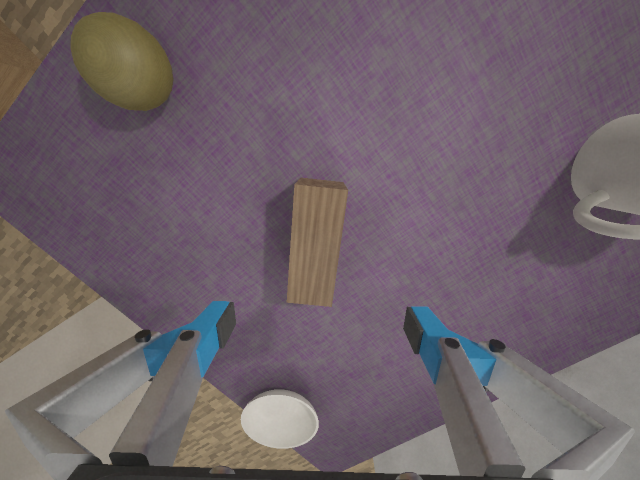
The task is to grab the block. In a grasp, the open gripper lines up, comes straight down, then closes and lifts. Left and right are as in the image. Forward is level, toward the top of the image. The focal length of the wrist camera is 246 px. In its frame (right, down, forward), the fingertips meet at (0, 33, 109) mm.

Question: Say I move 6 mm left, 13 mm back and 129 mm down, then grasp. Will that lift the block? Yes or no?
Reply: Yes

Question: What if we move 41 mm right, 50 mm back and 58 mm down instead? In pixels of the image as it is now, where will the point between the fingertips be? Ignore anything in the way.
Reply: (376, 322)

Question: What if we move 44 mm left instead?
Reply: (222, 314)

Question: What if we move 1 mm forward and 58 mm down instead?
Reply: (321, 258)

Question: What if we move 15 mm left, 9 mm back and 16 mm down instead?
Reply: (290, 310)
